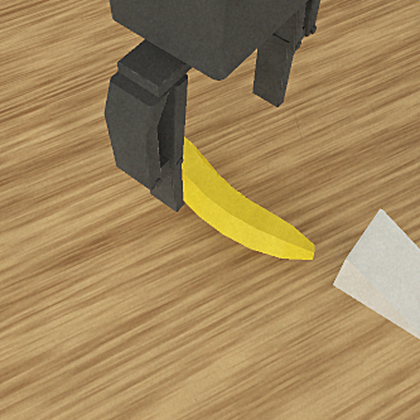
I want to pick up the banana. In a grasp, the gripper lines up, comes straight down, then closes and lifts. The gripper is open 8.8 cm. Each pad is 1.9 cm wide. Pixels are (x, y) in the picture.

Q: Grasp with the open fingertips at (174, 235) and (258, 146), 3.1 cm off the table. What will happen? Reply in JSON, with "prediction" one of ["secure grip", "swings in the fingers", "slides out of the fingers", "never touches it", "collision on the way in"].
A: {"prediction": "never touches it"}
